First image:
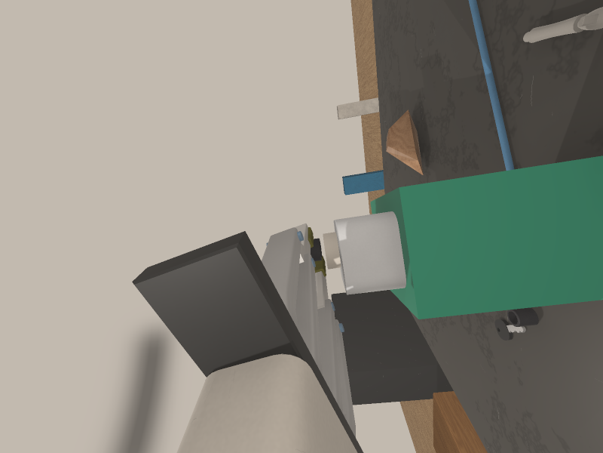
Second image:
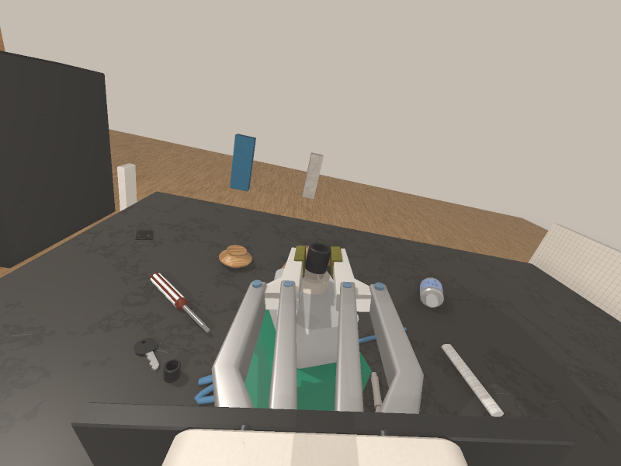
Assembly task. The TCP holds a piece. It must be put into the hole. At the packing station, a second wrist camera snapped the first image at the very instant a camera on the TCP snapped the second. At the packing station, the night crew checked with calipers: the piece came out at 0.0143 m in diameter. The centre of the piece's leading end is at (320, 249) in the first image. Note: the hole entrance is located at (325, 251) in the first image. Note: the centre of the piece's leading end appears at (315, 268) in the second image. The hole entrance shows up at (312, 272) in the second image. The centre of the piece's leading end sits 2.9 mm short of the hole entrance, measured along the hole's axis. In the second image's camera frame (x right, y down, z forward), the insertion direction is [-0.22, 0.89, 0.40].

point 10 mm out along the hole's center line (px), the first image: (309, 253)
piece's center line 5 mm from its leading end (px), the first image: (312, 250)
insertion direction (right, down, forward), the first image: [0.98, -0.14, -0.10]
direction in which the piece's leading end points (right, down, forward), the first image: [0.98, -0.13, -0.15]
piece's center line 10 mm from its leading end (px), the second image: (319, 254)
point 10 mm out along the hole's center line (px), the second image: (316, 259)
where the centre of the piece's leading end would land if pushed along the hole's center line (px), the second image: (314, 272)
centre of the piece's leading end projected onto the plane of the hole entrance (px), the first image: (325, 248)
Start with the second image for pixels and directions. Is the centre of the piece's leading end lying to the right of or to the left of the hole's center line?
right
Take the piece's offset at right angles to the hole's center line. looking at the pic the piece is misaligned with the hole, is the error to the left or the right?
to the right
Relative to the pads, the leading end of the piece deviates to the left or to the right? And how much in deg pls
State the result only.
left, 12.0°
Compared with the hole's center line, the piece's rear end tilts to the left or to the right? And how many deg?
left, 0.6°
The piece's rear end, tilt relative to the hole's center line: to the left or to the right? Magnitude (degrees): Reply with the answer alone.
left, 0.6°
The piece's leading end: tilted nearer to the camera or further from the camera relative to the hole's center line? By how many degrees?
nearer, 3.0°
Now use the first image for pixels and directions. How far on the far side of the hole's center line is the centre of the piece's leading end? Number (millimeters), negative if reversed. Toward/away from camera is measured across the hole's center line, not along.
0.7
